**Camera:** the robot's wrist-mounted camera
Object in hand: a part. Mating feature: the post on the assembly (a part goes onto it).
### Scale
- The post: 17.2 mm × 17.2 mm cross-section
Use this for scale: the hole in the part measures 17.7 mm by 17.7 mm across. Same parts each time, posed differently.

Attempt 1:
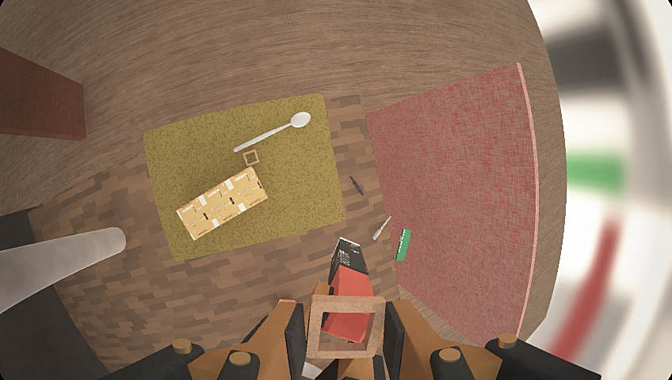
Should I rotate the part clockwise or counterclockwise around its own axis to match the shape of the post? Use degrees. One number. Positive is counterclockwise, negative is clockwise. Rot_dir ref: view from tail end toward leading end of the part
-16

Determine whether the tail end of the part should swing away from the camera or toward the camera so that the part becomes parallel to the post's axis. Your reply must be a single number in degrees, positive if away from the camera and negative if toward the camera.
-6

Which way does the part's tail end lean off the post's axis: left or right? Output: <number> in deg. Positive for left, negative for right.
-9

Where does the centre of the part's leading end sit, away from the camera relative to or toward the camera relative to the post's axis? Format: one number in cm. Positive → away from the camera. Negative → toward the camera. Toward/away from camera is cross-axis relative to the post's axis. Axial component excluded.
-0.35

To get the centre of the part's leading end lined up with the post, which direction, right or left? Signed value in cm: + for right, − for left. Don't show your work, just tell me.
0.24

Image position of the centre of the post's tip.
[350, 324]

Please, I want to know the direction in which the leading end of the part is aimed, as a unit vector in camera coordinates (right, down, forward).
[-0.13, -0.08, 0.99]

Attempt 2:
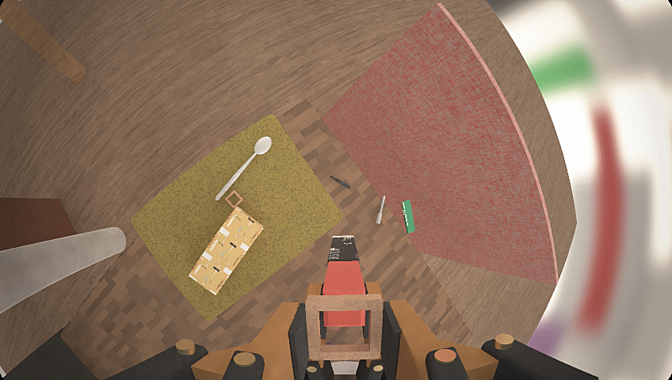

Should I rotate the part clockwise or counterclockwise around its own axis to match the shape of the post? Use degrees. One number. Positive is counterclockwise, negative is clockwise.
0

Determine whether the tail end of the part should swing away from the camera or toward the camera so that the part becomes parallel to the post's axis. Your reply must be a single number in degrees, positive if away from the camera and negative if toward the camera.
0

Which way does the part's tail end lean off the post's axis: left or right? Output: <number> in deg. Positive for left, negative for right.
0

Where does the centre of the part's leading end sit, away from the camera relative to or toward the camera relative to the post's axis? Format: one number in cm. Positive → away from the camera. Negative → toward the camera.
0.00

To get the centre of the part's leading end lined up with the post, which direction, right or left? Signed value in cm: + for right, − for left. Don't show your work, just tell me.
0.00

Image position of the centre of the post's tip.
[344, 311]

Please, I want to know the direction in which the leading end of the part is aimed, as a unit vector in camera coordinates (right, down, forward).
[0.03, 0.03, 1.00]

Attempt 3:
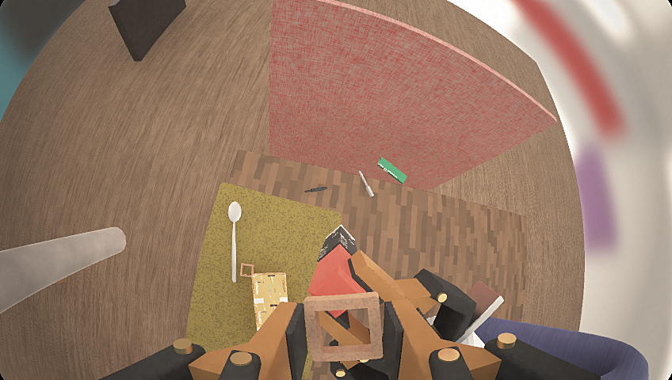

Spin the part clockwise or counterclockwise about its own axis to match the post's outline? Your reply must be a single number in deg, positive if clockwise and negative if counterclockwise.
-35

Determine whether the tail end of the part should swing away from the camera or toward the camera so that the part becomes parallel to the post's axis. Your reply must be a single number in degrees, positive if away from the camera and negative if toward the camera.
3

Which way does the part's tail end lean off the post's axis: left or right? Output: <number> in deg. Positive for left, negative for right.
5

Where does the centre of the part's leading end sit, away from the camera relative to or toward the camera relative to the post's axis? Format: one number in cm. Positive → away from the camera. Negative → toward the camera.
0.68

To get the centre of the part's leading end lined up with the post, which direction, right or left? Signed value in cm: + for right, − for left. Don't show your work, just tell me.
-0.32

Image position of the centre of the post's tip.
[336, 295]

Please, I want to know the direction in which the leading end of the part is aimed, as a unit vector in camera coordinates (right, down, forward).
[0.11, 0.08, 0.99]

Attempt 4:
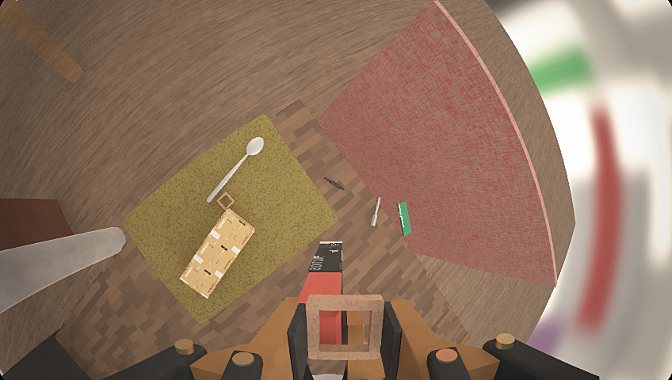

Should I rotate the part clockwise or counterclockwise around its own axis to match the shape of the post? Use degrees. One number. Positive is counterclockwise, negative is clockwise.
2

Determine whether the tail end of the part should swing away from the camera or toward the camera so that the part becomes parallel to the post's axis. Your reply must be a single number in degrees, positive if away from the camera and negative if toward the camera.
0

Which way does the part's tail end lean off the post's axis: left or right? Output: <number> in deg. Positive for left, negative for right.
0

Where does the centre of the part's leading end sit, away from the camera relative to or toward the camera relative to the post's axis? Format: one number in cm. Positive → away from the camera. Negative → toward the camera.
-0.39

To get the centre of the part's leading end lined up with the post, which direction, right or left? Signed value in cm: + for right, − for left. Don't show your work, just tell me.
-0.94

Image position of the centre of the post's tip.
[317, 332]

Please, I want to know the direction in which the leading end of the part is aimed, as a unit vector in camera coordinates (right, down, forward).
[0.01, 0.03, 1.00]

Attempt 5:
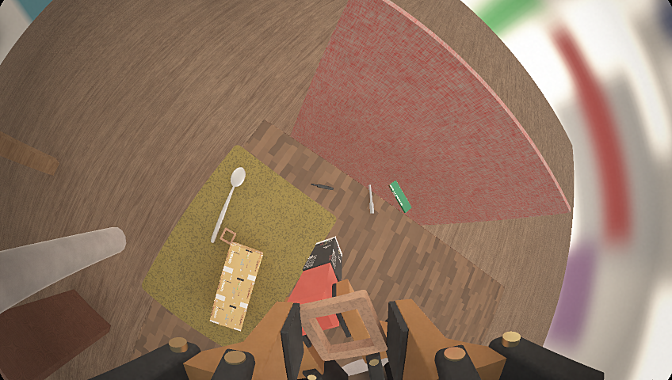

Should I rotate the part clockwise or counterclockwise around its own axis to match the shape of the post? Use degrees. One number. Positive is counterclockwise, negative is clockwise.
-1

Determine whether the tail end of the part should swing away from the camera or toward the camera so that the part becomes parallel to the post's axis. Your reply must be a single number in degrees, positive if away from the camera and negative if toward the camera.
-10

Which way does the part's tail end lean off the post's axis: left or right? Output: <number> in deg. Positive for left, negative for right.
8

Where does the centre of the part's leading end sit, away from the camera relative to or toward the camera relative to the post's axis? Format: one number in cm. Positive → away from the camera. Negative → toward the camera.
-0.52

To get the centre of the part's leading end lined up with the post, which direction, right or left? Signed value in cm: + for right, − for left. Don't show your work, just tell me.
-1.23

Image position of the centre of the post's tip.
[312, 317]

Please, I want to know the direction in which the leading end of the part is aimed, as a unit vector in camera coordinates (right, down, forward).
[0.18, -0.13, 0.98]
